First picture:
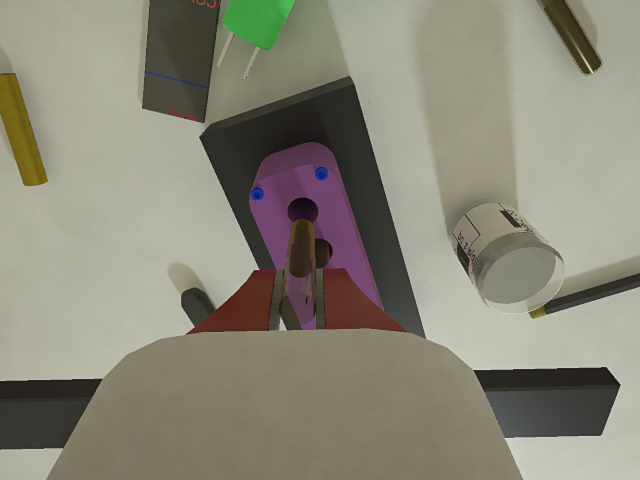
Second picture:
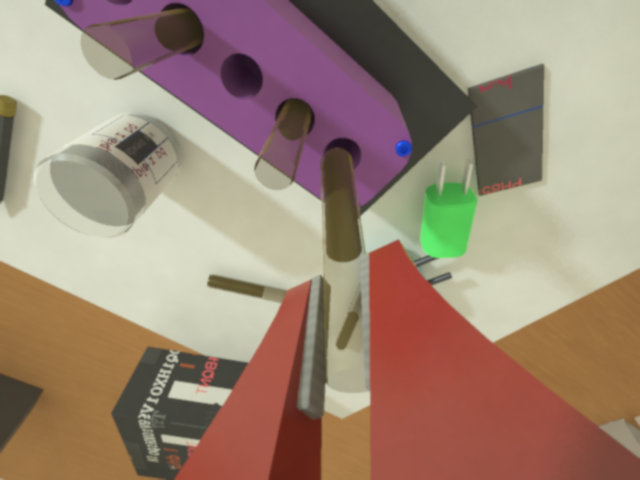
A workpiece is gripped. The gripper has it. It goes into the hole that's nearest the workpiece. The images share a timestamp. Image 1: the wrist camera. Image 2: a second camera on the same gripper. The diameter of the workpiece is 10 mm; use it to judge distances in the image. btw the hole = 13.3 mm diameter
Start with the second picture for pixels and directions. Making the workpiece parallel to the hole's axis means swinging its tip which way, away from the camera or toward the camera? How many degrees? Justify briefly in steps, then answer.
Tip at (336, 160)
50 mm back along its center line: (347, 287)
If it were straight, that would be at (329, 266)
The difference has a component of 21.5 px away from the camera
At about 3.51 px/mm, that's 21.5 / 3.51 = 6.1 mm
Its tail end leans asin(6.1 / 50) = 7° that way, so its tip points toward the camera
Answer: away, 7 deg
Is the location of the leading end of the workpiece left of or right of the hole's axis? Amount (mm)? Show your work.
Tip at (336, 160), hole at (342, 155)
Gap along the axis ≈ 10.5 mm
Pushed straight in, it lands at (337, 147)
Its miss has a component of 5.7 px left
Scale that way ≈ 2.9 px/mm
Offset = 5.7 / 2.9 = 2.0 mm
Answer: left, 2.0 mm
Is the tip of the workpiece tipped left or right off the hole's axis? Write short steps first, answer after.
Tip at (336, 160)
50 mm back along its center line: (347, 287)
If it were straight, that would be at (329, 266)
The difference has a component of 19.1 px right
At about 4.84 px/mm, that's 19.1 / 4.84 = 3.9 mm
Its tail end leans asin(3.9 / 50) = 4° that way, so its tip points left
Answer: left
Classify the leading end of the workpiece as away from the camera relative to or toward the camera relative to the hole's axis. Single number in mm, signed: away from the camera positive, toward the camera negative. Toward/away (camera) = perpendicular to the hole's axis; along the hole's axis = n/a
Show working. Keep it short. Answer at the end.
The second picture: tip at (336, 160), hole at (342, 155)
The first picture: tip at (302, 230), hole at (302, 211)
Let g be the gap along the axis, d the offset away from the second picture's camera, and s the offset to the right in the second picture
s ≈ -2.0 mm
In the second picture it looks 1.5 mm out along the axis: 0.4 g + 0.91 d + 0.02 s = 1.5
In the first picture it looks 7.4 mm out along the axis: 0.4 g - 0.79 d - 0.47 s = 7.4
Solving: g = 10.4 mm, d = -2.9 mm
Answer: -2.9
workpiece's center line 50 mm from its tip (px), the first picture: (299, 278)
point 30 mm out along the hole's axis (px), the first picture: (301, 244)
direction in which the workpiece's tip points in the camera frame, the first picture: [-0.02, -0.32, 0.95]
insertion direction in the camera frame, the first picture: [-0.01, -0.45, 0.89]
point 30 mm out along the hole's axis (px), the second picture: (340, 200)
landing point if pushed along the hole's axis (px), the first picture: (302, 219)
